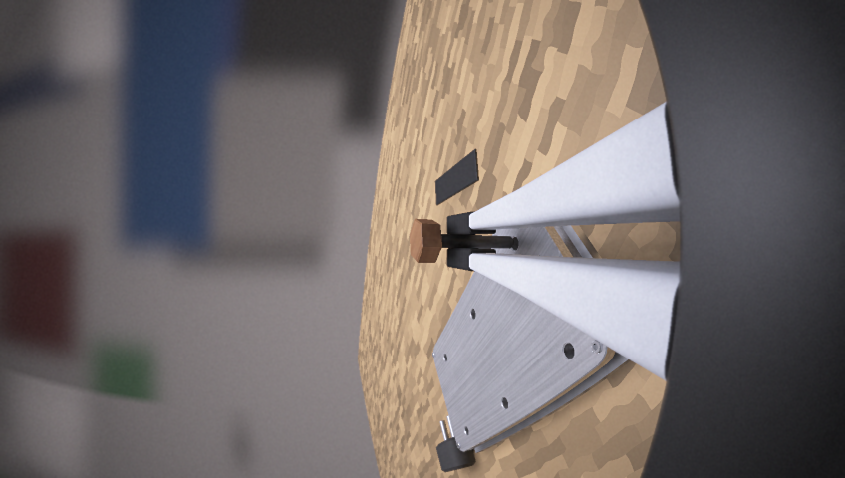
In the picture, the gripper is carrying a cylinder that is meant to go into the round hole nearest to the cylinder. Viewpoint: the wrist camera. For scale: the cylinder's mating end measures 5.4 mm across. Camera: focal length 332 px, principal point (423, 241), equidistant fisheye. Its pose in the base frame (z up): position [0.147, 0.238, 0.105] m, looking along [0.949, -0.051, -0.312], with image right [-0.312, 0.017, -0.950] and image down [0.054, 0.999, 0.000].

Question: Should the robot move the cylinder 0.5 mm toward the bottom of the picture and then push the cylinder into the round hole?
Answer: Yes. It's already straight, so go ahead.

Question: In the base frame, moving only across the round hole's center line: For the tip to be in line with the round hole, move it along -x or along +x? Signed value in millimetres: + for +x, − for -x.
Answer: 0.2

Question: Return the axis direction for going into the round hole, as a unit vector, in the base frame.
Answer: [0.00, 0.00, -1.00]

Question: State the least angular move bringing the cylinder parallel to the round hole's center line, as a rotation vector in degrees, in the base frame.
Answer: [-1, 1, 0]

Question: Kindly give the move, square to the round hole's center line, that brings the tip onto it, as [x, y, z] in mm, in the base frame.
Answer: [0.2, 0.5, 0.0]

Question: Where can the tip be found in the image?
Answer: (511, 242)

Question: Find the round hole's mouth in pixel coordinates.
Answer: (514, 243)

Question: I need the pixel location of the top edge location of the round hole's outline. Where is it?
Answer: (514, 237)

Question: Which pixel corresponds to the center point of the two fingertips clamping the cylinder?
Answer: (458, 241)

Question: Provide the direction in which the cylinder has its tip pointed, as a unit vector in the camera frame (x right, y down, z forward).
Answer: [0.94, 0.02, 0.33]

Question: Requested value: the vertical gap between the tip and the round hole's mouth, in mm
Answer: 1.7 mm

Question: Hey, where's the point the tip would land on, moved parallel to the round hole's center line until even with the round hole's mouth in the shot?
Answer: (514, 242)

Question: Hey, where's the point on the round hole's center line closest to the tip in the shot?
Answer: (511, 243)
